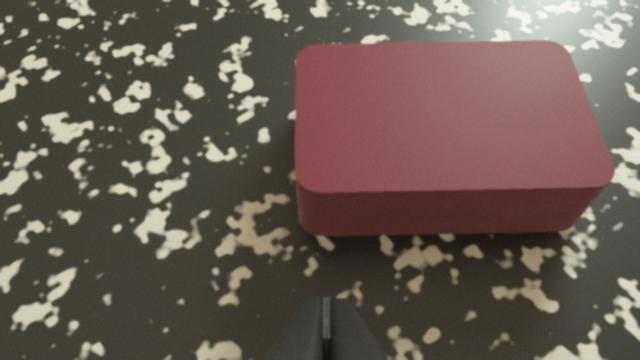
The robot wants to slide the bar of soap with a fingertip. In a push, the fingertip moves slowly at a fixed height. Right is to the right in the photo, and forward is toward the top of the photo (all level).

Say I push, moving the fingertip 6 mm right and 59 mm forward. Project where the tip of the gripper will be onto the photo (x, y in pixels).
[343, 146]

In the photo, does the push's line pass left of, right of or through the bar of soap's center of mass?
Left of it

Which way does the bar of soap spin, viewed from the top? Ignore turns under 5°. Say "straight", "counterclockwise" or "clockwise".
clockwise

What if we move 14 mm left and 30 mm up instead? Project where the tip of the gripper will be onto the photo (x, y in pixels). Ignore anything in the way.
[266, 277]
